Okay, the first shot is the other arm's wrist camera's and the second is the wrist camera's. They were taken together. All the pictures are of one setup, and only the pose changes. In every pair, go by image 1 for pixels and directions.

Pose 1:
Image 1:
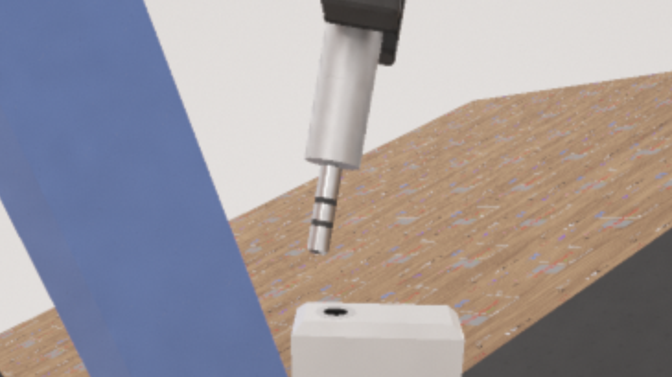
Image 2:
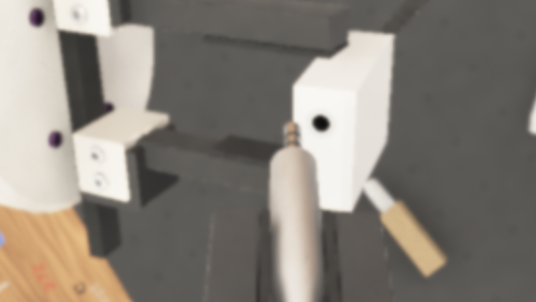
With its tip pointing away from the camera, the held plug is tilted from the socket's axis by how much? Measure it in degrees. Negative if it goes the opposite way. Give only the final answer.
-17
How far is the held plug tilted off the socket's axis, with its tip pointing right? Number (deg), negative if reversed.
-9
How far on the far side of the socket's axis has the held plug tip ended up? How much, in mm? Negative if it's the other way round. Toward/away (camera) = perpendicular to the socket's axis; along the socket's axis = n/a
-2.9
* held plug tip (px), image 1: (317, 254)
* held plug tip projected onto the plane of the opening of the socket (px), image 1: (317, 317)

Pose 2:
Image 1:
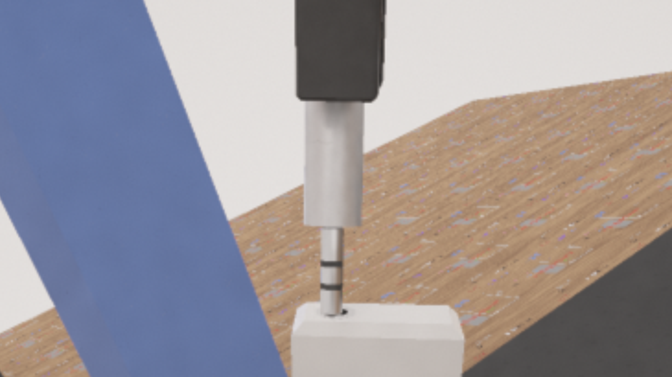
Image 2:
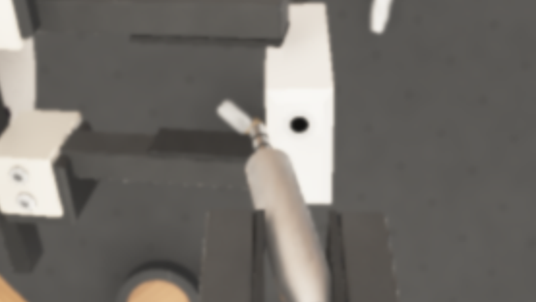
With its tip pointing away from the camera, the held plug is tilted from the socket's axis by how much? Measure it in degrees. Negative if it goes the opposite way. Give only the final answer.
-10
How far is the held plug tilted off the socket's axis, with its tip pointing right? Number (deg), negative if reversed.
0
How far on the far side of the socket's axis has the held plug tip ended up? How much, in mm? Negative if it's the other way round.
-8.3
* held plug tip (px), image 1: (331, 315)
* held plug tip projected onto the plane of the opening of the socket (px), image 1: (330, 329)
